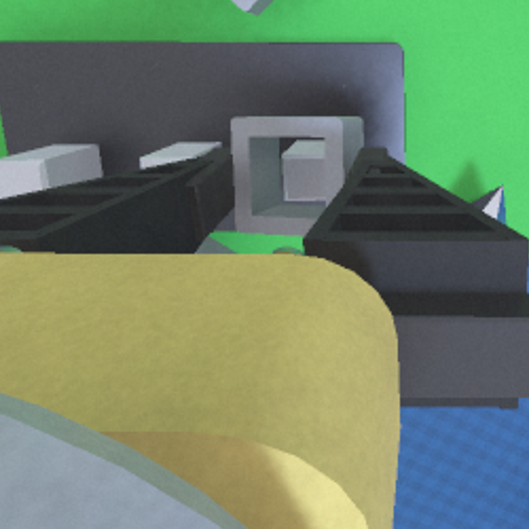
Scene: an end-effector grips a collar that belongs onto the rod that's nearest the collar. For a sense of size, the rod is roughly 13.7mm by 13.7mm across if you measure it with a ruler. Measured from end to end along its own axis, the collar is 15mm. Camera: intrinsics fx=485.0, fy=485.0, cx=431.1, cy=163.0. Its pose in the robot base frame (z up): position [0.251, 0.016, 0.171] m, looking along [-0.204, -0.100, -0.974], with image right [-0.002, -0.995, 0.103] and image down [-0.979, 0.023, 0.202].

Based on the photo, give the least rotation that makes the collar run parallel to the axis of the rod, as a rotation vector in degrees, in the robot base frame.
[17, -5, 0]

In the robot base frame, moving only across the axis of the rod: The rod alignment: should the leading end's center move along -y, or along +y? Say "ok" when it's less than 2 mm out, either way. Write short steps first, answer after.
Move right ≈ -2.9 mm, along [0.00, -1.00, 0.00]
Move down in the image ≈ 4.0 mm, along [-1.00, 0.00, 0.00]
y: -2.9 × -1.0 + 4.0 × 0.0 = 2.9 mm
So: +y

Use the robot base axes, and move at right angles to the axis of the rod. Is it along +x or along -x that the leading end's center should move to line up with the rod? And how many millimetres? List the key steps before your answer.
Move right ≈ -2.9 mm, along [0.00, -1.00, 0.00]
Move down in the image ≈ 4.0 mm, along [-1.00, 0.00, 0.00]
x: -2.9 × 0.0 + 4.0 × -1.0 = -4.0 mm
So: -x, 4.0 mm

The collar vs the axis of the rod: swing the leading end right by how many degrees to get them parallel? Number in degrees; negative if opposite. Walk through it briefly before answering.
Leading end at (313,169)
10 mm back along its center line: (296,174)
If it were straight, that would be at (308,178)
The difference has a component of 11.9 px left
At about 4.06 px/mm, that's 11.9 / 4.06 = 2.9 mm
Its back end leans asin(2.9 / 10) = 17° that way, so its leading end points right
So: -17

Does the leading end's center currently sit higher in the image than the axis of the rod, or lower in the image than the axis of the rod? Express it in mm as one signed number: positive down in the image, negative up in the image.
-4.0

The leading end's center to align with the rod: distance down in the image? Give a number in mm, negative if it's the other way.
+4.0

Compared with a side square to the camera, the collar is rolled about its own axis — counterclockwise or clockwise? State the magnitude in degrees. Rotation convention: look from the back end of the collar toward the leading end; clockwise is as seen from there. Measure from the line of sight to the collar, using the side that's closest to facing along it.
Clockwise, 17 degrees

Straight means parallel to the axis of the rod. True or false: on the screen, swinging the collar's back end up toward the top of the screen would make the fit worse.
True

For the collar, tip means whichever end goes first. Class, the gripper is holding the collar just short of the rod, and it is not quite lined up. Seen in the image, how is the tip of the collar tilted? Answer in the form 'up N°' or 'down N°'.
down 5°

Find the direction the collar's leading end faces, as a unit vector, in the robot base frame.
[-0.09, -0.29, -0.95]
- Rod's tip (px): (307,178)
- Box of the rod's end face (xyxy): [285, 158, 328, 198]
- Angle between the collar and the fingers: 17 degrees
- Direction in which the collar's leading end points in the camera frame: [0.19, -0.11, 0.97]
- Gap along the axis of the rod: 6.5 mm
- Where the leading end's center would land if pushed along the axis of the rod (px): (316,164)
